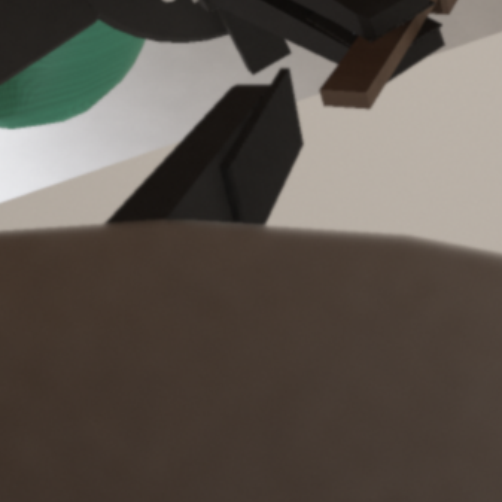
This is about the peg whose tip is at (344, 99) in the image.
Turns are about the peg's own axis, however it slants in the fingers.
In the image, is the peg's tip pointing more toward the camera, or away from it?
toward
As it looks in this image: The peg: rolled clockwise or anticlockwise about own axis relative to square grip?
clockwise
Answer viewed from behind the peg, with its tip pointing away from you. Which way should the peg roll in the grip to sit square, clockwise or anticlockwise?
clockwise
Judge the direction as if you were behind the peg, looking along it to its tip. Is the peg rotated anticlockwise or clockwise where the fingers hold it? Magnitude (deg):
anticlockwise, 8°
